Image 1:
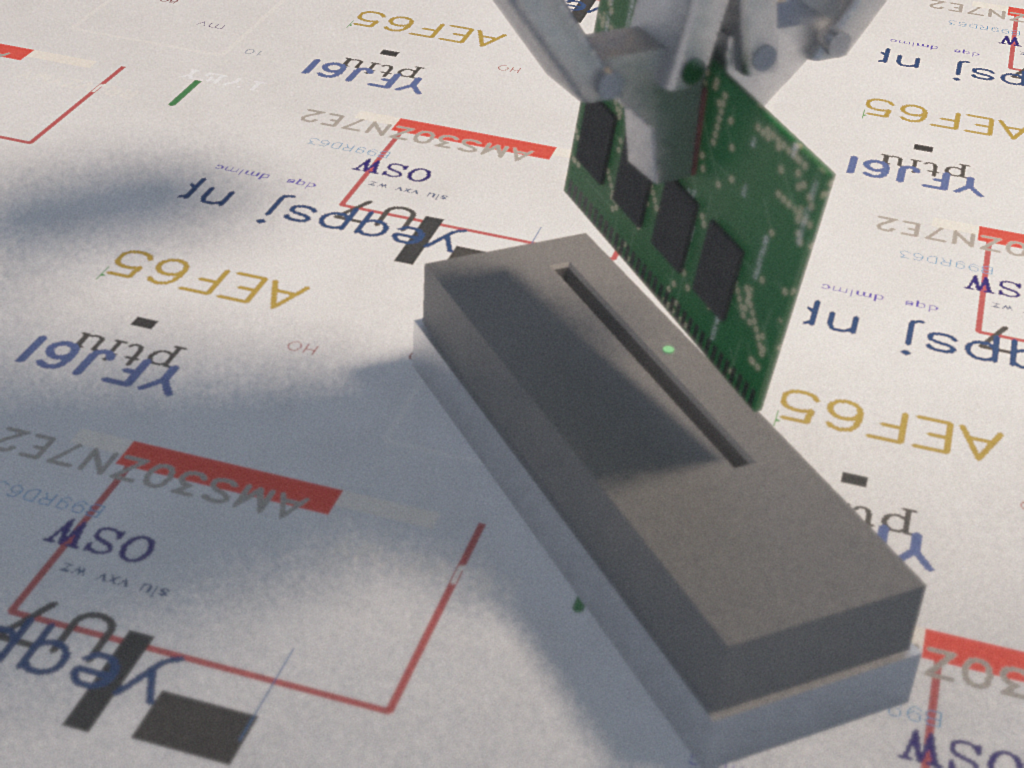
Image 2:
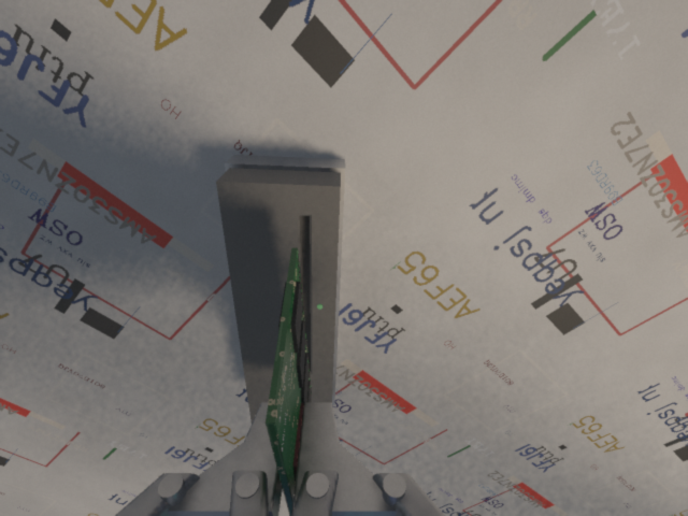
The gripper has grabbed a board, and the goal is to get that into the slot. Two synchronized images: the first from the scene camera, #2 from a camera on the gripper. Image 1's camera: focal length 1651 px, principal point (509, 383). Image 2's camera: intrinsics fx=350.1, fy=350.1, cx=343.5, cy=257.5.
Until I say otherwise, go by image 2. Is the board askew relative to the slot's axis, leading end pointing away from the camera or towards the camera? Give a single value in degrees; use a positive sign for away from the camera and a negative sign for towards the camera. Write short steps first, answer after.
If it were straight, the board would be seen about 43° from end-on
It's seen about 49° from end-on
Its rear end leans 49 - 43 = 6° away from the camera, so its leading end points towards the camera
Final answer: -6
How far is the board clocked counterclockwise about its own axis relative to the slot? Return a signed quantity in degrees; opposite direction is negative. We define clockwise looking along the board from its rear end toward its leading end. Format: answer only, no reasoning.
2
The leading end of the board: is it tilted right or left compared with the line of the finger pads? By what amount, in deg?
Left, 2°
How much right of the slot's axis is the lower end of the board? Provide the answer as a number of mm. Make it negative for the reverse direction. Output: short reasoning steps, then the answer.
Leading end at (303, 332), slot at (305, 305)
Gap along the axis ≈ 13.7 mm
Pushed straight in, it lands at (307, 306)
Its miss has a component of 1.6 px right
Scale that way ≈ 2.81 px/mm
Offset = 1.6 / 2.81 = 0.6 mm
Final answer: 0.6
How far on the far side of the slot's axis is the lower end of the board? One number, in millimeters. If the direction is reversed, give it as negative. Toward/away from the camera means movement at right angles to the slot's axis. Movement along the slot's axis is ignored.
0.1
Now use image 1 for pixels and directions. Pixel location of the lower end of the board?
(655, 293)
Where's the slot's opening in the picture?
(644, 356)
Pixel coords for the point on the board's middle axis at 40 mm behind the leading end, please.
(702, 102)
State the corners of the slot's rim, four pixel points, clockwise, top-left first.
(554, 266), (568, 263), (750, 461), (734, 465)
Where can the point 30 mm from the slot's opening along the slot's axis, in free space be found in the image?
(662, 214)
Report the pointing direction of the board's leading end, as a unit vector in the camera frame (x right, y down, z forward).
[-0.14, 0.75, 0.64]
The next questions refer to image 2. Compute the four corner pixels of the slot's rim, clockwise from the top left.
(299, 216), (309, 216), (310, 373), (303, 372)
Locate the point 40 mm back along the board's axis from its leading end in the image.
(292, 465)
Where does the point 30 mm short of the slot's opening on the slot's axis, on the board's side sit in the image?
(295, 371)
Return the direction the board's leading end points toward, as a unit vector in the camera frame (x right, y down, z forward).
[-0.03, -0.60, 0.80]
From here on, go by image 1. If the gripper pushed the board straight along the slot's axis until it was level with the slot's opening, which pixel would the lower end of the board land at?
(647, 356)
